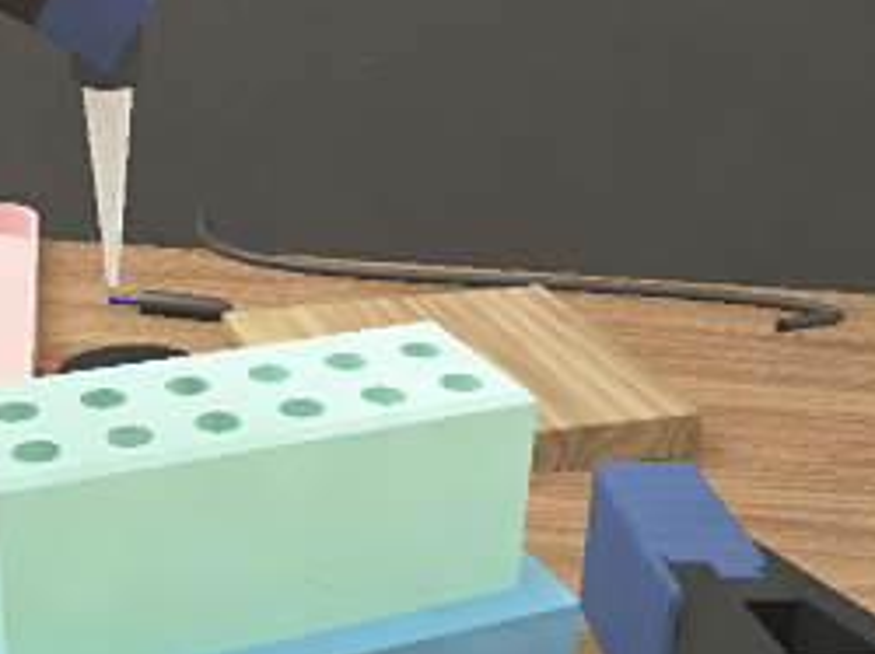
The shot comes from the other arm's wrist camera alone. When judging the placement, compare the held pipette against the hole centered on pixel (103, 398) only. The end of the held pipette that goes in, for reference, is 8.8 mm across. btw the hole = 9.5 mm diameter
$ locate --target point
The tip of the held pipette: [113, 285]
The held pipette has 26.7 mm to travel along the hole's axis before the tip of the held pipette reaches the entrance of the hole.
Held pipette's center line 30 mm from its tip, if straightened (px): [107, 129]
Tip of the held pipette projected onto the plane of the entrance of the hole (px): [117, 411]
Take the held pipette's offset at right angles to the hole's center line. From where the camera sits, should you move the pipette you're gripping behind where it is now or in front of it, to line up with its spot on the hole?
Behind
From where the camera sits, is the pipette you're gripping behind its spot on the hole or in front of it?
In front
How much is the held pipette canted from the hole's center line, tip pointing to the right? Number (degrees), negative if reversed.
0
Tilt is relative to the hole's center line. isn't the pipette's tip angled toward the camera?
no
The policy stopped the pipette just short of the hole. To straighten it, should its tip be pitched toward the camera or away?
Its tip should be pitched toward the camera.
